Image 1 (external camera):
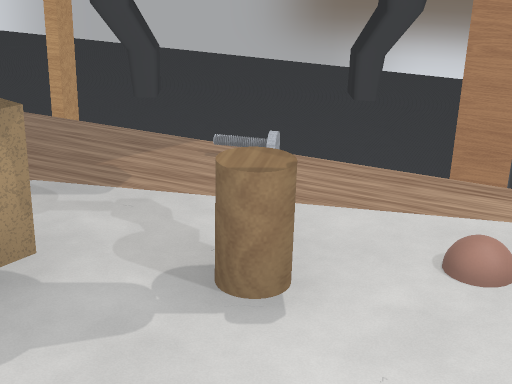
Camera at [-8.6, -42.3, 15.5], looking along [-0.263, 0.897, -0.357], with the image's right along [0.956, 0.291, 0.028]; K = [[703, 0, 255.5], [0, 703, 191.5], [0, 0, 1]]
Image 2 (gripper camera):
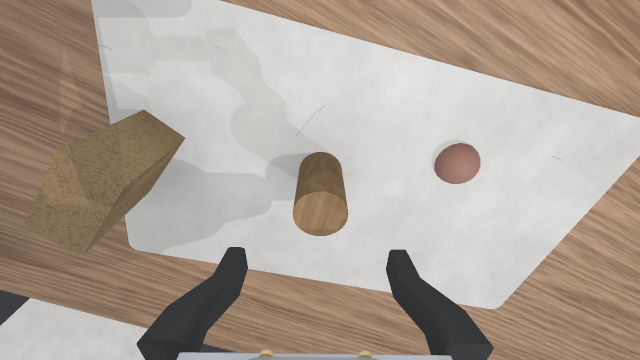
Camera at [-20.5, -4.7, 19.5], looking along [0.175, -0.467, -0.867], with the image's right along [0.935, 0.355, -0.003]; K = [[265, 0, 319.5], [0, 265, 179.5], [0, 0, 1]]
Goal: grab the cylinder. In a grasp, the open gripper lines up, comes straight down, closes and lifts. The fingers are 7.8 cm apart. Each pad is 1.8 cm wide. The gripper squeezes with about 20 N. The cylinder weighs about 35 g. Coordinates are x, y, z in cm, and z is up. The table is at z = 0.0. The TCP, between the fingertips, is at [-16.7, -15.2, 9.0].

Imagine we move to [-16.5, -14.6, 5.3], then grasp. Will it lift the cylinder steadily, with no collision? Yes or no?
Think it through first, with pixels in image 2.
Open fingertips: [264, 211] and [381, 212]
Their height above the table: 5.3 cm
Way in: clear.
The fingers overlap it by 0.6 cm from their tips.
Width at the pads: 3.4 cm
Once gripped, the pads press on it head-on.
Weight: about 35 g
Center of mass: [320, 190], 0.2 cm horizontally from the middle of where it's gripped
The pads can hold that.
Answer: Yes
